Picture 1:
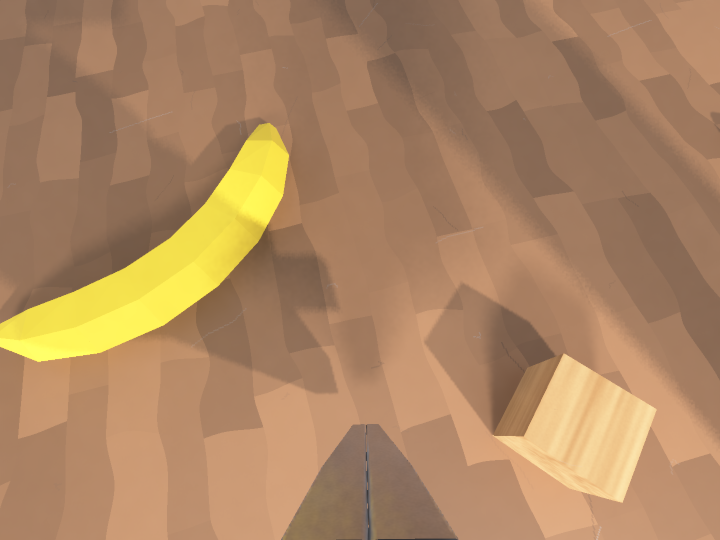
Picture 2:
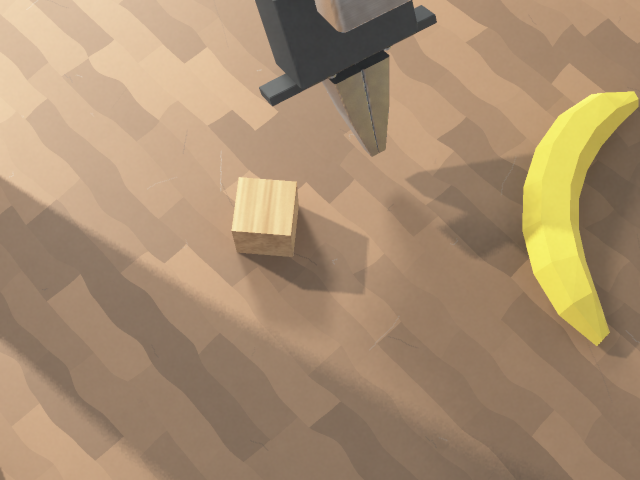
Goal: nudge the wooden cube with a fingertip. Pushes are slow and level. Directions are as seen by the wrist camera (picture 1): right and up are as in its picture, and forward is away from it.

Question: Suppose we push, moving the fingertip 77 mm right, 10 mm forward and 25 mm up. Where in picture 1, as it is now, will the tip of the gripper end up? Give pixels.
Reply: [563, 361]

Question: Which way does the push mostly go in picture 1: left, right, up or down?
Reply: right

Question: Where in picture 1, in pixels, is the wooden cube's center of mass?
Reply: [566, 423]

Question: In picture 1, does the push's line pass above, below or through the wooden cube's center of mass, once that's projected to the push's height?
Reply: Above it

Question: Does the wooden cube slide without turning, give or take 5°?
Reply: No

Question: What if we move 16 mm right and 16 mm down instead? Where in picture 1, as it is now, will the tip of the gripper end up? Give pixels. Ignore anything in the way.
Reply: [411, 479]

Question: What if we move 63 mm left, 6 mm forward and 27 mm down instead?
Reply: [199, 499]

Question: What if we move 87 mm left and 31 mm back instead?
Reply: [58, 484]
